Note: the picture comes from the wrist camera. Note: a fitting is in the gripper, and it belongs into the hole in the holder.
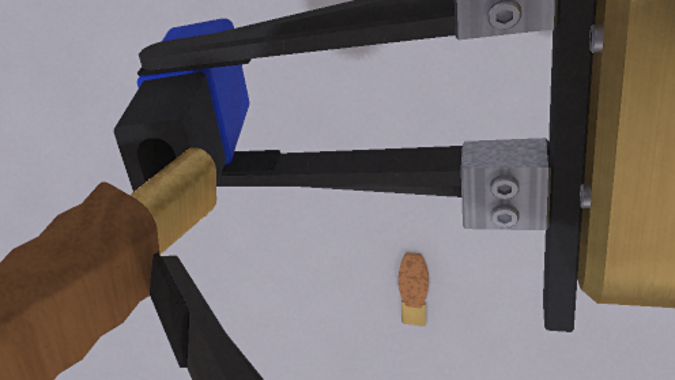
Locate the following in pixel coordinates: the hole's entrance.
(161, 172)

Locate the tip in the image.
(202, 178)

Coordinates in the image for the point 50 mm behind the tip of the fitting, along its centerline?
(39, 313)

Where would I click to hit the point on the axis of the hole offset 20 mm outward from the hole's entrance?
(138, 222)

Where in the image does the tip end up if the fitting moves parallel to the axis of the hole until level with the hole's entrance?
(205, 169)

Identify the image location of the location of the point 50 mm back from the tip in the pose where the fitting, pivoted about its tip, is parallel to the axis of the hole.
(144, 335)

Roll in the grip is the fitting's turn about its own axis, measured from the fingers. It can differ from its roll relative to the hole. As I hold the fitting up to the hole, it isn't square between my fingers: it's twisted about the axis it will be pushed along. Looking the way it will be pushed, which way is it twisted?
Counterclockwise

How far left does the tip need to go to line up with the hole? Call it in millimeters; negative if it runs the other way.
9

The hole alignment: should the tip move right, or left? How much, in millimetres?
left, 9 mm

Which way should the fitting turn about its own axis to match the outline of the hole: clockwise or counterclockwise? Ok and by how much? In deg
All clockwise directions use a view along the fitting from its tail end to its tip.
counterclockwise, 15°

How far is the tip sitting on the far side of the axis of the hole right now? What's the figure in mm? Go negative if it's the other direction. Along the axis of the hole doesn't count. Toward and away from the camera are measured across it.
-6

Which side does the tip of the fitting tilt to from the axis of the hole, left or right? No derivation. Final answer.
right

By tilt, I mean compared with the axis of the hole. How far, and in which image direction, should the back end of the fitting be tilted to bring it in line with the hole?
24° to the right

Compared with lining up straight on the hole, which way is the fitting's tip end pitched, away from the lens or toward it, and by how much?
Toward the lens, 18°

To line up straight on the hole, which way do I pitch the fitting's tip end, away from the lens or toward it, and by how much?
Away from the lens, 18°
